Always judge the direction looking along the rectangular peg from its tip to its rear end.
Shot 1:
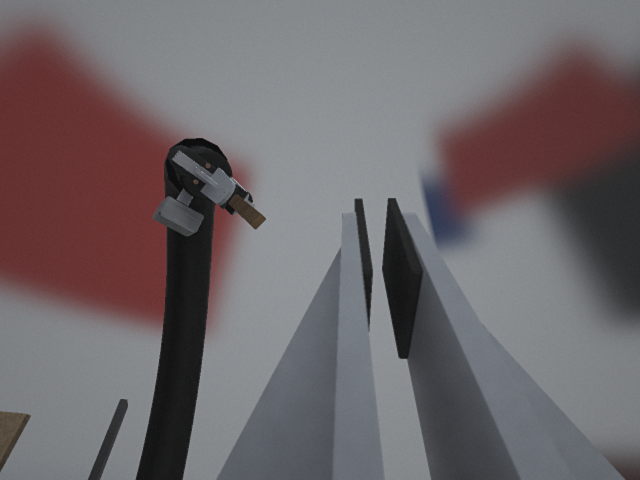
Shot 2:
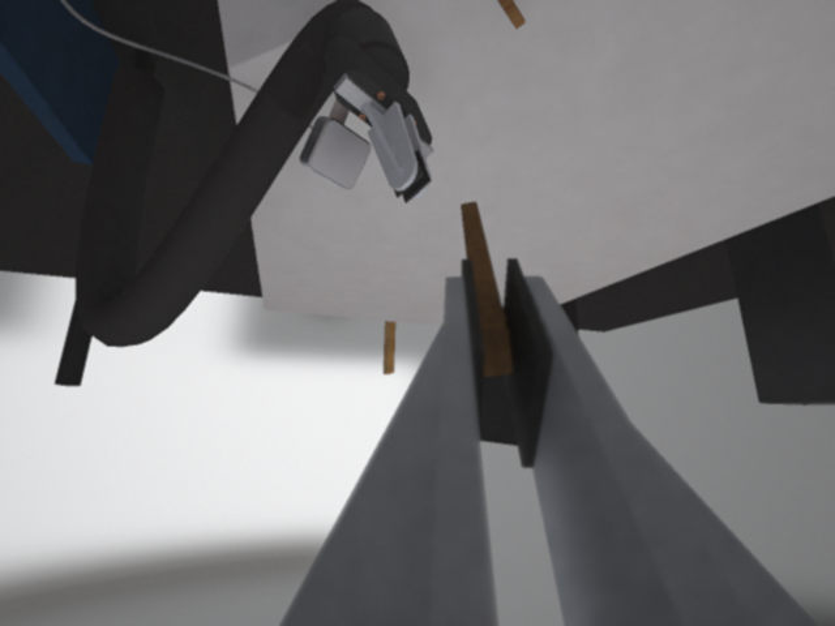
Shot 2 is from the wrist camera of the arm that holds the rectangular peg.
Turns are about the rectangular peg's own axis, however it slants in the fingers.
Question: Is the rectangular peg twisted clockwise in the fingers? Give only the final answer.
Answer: yes
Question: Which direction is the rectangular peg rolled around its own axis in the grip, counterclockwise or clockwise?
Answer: clockwise
